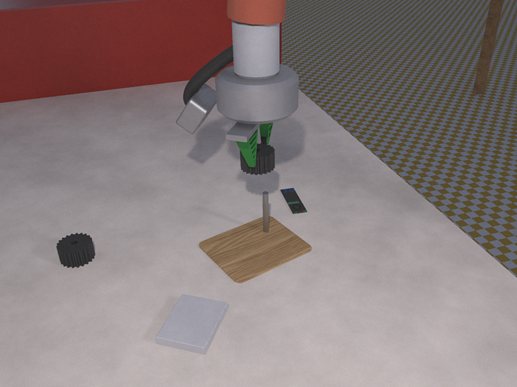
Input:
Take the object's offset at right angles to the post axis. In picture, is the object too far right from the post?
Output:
No
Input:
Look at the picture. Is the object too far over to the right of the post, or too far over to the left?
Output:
left
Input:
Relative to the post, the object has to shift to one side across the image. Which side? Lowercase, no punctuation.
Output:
right
